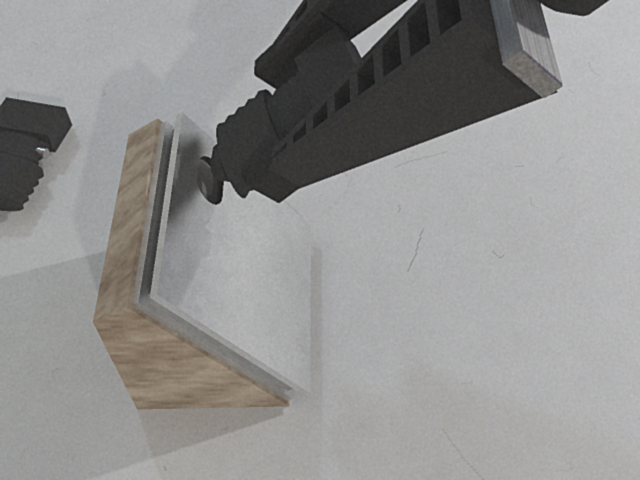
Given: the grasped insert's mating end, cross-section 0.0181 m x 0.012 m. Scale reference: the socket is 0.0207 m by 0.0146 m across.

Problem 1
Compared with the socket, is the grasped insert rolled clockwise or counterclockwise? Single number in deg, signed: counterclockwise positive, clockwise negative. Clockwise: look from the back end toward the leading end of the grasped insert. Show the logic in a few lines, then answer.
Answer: Across its leading end, its midline runs from [210, 167] to [220, 175]
Matched to the socket, that would run from [210, 167] to [220, 175]
So it's rolled about 0°
Final answer: 0
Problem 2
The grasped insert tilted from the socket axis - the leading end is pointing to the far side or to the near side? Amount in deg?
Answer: Near side, 10°
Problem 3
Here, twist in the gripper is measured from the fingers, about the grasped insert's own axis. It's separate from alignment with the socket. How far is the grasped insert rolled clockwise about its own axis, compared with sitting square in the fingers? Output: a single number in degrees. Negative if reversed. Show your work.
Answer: Across its leading end, its midline runs from [210, 167] to [220, 175]
Square in the fingers, that would run from [210, 167] to [220, 175]
So it's rolled about 0°
Final answer: 0
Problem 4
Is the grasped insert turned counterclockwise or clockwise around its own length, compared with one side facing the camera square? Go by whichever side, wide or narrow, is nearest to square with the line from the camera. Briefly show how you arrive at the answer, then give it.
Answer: Across its leading end, its midline runs from [210, 167] to [220, 175]
Square to the camera, that would run from [210, 165] to [220, 177]
So it's rolled about 34° counterclockwise
Final answer: Counterclockwise
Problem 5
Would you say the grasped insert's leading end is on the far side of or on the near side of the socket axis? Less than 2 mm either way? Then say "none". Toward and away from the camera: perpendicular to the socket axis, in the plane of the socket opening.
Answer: none
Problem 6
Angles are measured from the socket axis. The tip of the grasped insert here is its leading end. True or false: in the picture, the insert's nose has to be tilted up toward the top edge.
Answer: True
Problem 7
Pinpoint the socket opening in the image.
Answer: [210, 180]
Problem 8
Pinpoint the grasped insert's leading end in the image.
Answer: [215, 171]
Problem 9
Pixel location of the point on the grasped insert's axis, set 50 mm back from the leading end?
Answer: [320, 88]
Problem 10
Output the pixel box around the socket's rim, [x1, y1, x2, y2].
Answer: [196, 156, 223, 204]
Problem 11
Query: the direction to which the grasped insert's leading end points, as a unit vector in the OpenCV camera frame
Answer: [-0.77, 0.56, 0.30]
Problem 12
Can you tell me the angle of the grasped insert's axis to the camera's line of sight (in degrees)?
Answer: 70°
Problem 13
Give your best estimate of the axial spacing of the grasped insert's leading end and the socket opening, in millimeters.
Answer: 3.8 mm
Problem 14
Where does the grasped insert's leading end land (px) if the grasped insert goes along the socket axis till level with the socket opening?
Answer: [207, 175]
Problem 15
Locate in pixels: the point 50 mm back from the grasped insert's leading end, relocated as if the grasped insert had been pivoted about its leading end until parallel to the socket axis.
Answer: [328, 116]
